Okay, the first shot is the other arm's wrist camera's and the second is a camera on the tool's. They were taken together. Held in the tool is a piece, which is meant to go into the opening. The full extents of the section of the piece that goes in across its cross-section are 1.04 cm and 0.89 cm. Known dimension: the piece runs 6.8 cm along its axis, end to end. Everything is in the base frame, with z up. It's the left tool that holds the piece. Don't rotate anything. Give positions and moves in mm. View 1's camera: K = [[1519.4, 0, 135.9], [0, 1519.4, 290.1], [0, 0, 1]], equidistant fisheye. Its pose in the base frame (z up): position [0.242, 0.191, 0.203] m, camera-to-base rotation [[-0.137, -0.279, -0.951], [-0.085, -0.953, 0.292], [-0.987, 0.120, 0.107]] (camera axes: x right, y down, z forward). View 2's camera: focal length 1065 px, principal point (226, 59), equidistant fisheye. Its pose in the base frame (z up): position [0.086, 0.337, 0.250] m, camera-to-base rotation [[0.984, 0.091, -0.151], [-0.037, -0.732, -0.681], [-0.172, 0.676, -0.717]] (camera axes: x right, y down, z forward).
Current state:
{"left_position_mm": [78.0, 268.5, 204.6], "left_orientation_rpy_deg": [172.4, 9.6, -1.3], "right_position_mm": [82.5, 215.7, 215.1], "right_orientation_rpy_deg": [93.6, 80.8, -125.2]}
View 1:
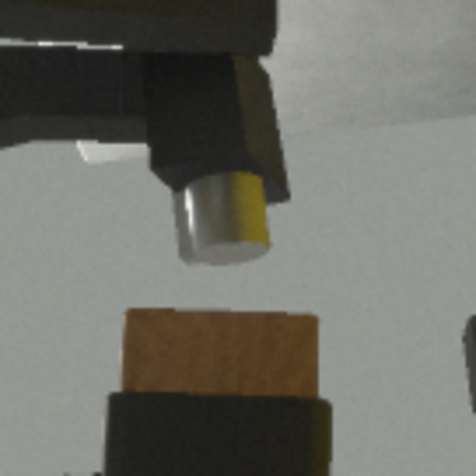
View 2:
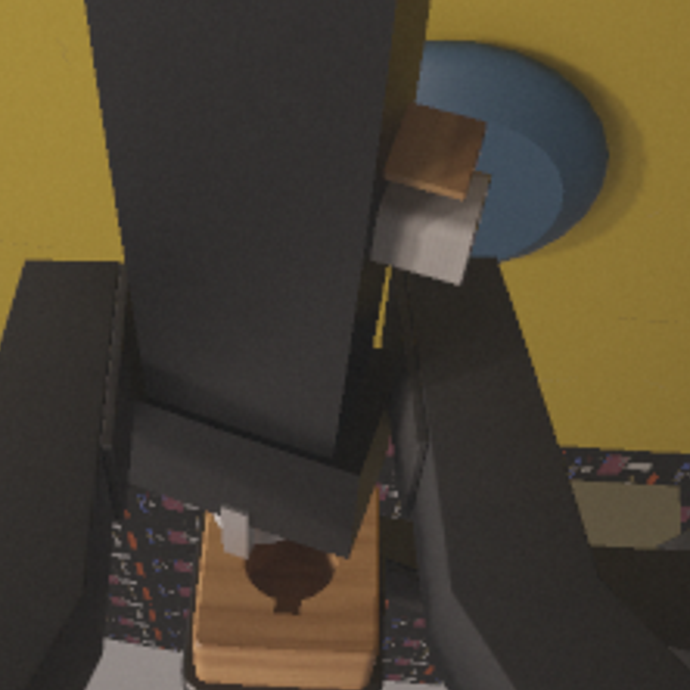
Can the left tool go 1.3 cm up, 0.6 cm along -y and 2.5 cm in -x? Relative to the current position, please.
[-25.0, -6.0, 13.0]

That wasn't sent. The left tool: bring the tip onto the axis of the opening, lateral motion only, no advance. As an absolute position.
[81.3, 268.6, 205.3]

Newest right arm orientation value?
[93.6, 80.8, -125.2]
